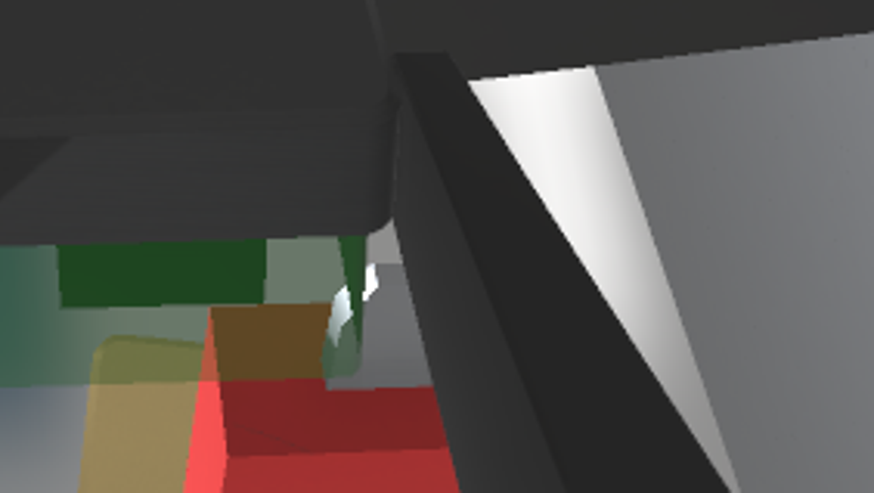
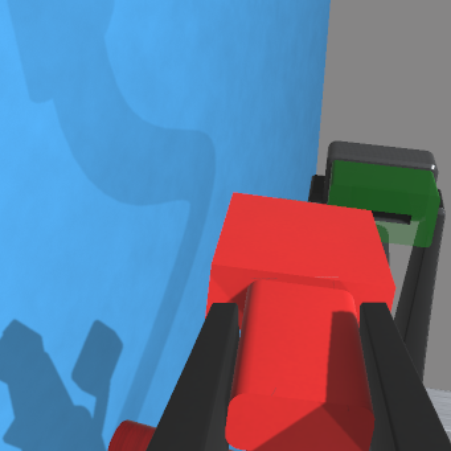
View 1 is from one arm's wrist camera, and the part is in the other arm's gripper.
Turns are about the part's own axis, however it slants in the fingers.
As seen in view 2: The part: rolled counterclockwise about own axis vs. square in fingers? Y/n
no
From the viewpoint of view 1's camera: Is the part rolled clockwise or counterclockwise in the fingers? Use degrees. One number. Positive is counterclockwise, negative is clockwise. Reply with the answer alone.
+8.5
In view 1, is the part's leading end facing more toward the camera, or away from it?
toward
